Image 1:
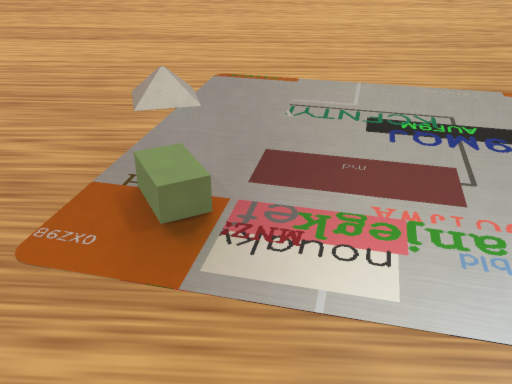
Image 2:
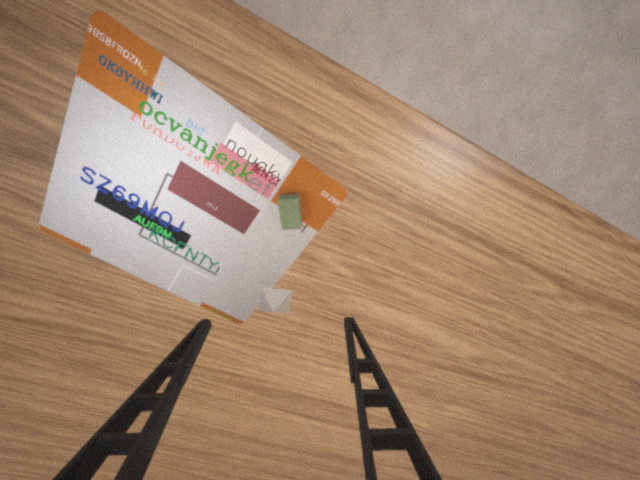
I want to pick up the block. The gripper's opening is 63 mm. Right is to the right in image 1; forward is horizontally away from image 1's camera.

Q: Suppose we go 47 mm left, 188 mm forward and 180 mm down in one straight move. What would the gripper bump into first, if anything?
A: Nothing
